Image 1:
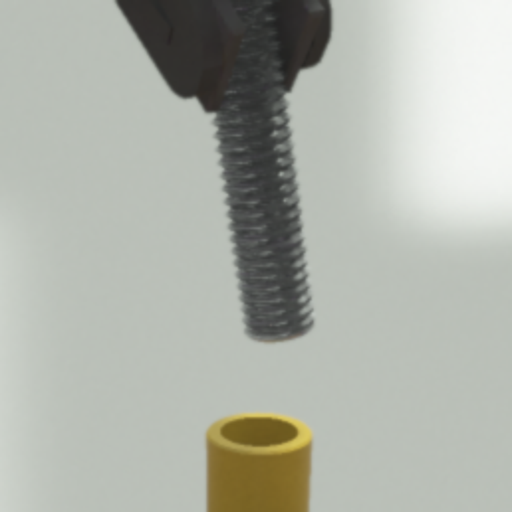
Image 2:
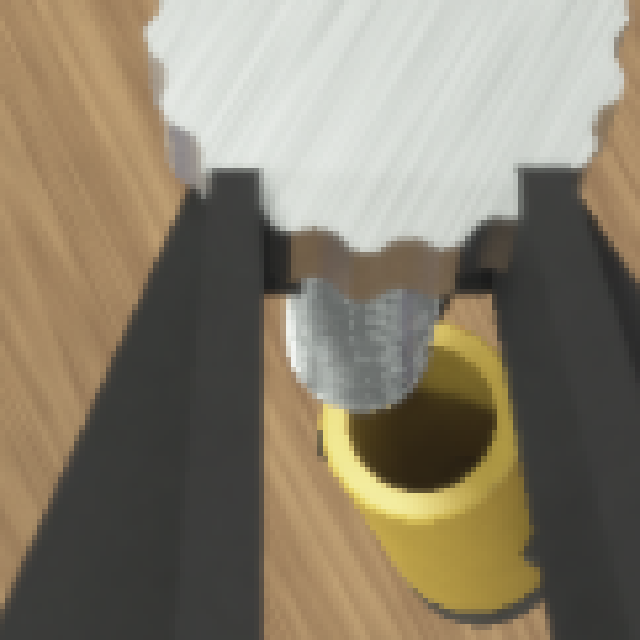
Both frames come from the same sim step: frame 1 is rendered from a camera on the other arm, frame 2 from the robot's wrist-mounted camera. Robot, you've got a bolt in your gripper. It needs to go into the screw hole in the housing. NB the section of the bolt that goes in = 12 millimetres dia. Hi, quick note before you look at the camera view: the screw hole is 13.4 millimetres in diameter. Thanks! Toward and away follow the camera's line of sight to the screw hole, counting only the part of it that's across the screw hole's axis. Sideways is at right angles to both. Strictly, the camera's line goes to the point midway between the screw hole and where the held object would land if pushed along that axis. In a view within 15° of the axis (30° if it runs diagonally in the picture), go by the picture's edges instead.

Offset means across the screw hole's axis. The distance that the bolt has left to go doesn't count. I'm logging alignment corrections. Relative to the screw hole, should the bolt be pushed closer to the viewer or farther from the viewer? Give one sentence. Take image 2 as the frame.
It should be pushed closer to the viewer.
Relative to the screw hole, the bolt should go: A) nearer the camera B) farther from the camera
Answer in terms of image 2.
A
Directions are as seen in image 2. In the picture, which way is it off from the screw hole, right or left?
left
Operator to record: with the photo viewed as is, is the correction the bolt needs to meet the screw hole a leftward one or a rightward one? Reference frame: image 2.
Rightward
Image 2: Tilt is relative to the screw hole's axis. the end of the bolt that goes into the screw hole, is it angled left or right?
left
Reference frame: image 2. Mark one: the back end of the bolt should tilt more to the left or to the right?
left
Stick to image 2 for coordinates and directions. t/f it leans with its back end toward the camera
true
